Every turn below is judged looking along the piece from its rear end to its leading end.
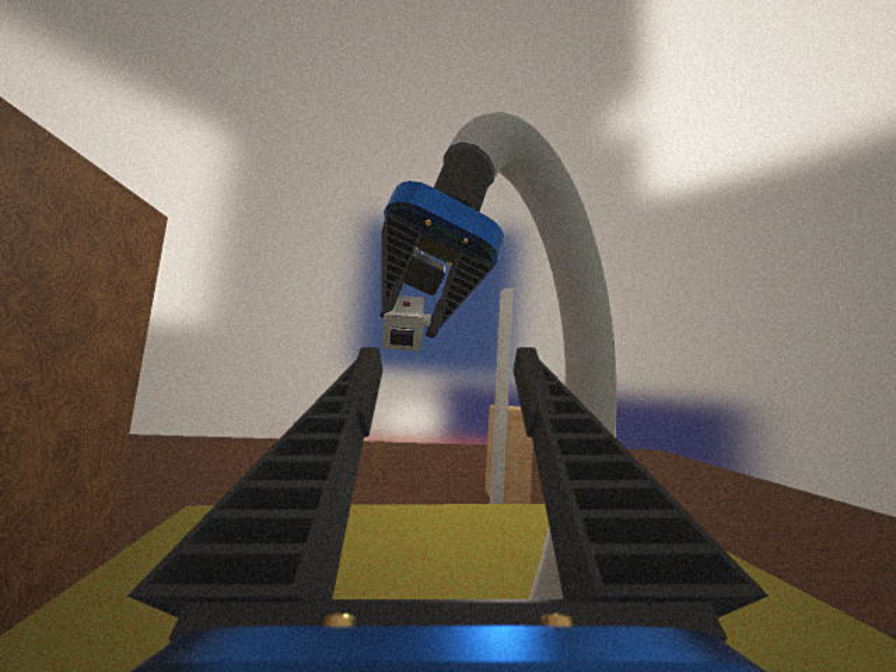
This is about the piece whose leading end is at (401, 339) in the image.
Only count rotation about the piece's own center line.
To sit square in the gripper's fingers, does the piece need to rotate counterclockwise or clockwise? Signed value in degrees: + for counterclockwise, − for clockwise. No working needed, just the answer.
20
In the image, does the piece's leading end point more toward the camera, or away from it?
toward
